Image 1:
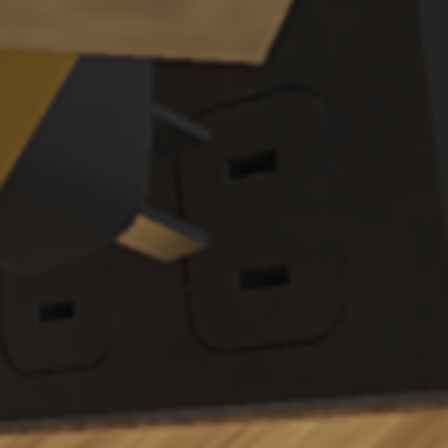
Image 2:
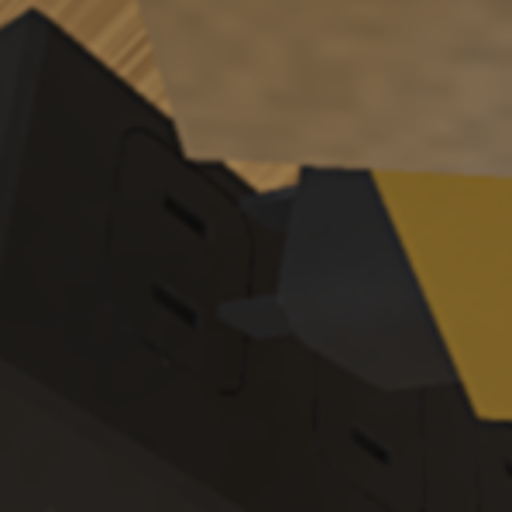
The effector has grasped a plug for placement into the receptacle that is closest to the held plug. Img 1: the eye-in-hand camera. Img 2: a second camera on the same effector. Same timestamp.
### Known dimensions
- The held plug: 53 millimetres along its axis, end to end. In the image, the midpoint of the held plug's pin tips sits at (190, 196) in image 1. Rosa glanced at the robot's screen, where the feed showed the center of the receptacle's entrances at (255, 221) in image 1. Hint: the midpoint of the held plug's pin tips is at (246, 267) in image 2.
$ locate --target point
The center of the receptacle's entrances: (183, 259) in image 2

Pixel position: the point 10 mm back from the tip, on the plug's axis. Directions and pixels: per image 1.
(122, 165)
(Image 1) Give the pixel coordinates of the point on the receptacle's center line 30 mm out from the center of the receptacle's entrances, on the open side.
(46, 199)
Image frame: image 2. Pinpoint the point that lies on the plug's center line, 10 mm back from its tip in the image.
(316, 254)
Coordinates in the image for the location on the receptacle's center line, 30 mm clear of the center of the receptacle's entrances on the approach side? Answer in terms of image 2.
(404, 147)
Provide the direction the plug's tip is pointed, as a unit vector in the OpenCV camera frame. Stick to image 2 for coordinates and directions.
[-0.79, 0.14, 0.60]
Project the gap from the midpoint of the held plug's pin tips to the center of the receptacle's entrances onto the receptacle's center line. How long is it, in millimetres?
6.9 mm
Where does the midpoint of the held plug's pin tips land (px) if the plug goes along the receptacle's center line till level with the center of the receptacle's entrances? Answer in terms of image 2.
(198, 291)
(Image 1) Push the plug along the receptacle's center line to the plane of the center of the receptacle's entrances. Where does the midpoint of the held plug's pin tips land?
(234, 201)
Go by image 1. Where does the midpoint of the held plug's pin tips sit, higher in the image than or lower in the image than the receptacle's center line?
Higher
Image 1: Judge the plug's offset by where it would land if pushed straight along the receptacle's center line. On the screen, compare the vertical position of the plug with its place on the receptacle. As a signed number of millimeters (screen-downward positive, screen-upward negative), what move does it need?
+2.0 mm
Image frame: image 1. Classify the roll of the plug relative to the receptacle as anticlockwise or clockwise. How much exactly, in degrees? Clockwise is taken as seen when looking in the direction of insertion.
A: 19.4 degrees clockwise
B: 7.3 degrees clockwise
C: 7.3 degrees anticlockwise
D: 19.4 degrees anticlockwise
C
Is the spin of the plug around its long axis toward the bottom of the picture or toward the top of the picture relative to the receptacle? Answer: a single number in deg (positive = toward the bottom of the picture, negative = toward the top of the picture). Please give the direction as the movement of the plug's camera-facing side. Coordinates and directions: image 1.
-7.3
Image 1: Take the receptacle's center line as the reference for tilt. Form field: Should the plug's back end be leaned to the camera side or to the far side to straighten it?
The back end should be leaned 5.1° to the camera side.
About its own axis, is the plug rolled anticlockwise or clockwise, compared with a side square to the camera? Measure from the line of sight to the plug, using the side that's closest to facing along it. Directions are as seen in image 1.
Anticlockwise
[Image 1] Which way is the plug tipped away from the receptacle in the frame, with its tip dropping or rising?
dropping
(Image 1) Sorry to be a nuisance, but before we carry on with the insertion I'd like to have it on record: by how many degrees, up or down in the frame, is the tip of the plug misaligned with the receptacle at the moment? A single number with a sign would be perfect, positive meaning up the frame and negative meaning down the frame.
-14.6°
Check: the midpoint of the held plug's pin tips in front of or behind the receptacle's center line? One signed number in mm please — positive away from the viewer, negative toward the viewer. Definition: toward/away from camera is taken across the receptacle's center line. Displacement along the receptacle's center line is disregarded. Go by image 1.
3.3
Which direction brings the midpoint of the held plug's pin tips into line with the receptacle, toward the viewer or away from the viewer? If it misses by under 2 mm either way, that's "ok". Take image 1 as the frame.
Toward
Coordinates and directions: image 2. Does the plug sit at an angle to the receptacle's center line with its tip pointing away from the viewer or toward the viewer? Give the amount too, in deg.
10.9 degrees away
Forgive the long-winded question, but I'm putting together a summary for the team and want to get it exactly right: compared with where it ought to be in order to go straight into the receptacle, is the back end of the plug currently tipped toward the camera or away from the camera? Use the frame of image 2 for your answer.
Toward
